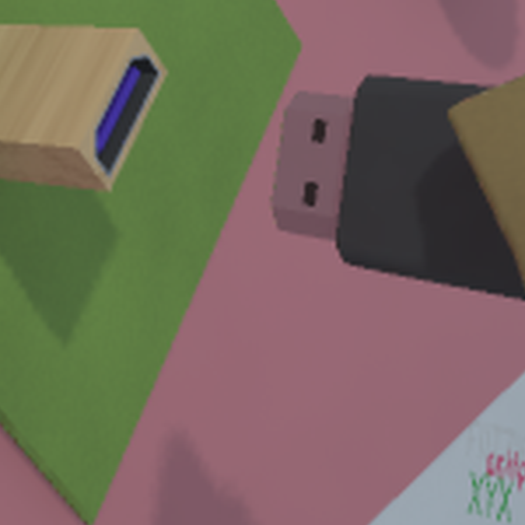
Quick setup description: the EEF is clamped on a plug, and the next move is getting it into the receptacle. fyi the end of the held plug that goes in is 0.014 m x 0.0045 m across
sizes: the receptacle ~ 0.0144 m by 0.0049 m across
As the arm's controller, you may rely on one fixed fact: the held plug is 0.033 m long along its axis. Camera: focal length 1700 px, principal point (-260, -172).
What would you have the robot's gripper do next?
Swing the plug's tail end 2.7° up in the image and 2.2° away from the camera, pivoting on its tip. Twist it 29.3° clockwise, as seen from its tail end. Move the plug 3.9 mm up in the image and 2.8 mm away from the camera. Then push it straight in.
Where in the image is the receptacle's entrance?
(124, 108)
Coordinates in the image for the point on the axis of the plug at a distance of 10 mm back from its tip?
(381, 174)
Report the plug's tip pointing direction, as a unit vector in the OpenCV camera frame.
[-0.64, 0.02, 0.77]
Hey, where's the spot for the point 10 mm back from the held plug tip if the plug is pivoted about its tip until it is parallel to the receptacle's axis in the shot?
(383, 169)
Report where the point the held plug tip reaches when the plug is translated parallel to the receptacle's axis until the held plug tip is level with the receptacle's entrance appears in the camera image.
(107, 143)
